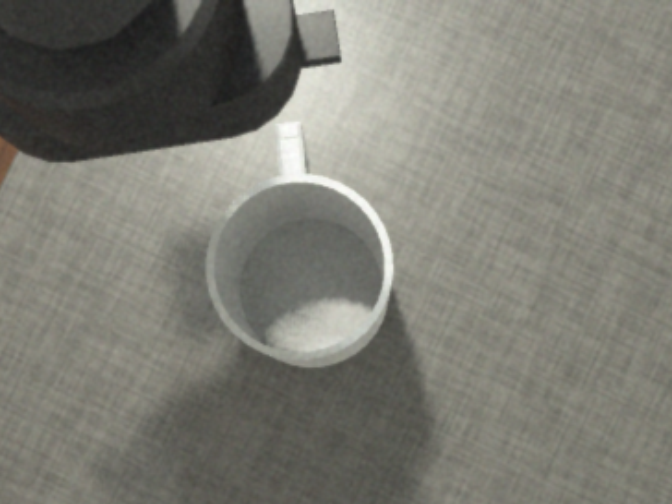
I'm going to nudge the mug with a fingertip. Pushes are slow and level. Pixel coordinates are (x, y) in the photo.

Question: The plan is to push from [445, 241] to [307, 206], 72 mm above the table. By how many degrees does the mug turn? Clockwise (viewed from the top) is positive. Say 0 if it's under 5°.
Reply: -24
